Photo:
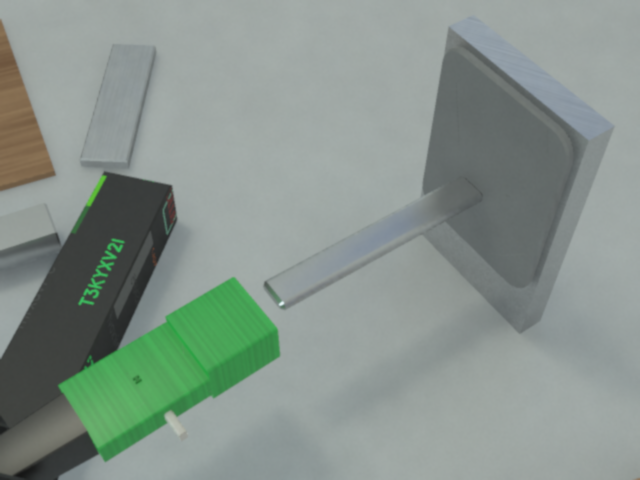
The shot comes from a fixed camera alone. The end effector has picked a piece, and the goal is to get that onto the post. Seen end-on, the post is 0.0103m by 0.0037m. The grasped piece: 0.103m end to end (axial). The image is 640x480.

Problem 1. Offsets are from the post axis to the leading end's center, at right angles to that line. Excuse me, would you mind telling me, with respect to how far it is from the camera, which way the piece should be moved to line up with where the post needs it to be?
Farther from the camera
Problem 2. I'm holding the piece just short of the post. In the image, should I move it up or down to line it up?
up
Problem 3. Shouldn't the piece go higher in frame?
Yes
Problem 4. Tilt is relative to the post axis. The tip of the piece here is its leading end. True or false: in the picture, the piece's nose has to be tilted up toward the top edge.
False
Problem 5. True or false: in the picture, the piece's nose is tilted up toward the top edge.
True
